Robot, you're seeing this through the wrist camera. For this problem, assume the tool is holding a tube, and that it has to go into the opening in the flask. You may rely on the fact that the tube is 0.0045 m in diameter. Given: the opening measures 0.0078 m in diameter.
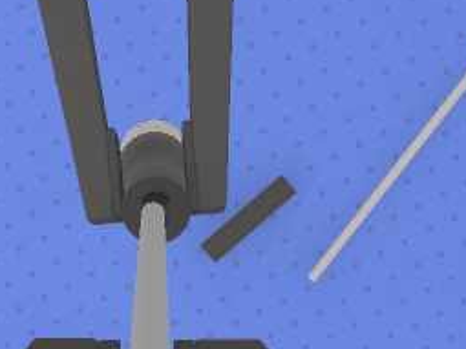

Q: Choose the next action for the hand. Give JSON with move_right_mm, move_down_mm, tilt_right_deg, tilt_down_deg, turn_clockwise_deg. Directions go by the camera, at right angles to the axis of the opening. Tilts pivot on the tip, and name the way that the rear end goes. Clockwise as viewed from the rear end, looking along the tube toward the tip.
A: {"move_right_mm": 0.7, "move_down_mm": -0.2, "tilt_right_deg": 0, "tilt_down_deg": 0, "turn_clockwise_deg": 0}
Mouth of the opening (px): (156,210)
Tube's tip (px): (152,213)
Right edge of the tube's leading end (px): (164,213)
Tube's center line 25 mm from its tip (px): (152,234)
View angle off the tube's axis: 8.6 degrees
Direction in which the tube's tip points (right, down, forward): [0.02, -0.16, 0.99]
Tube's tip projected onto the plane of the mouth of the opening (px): (152,211)
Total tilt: 0.3 degrees
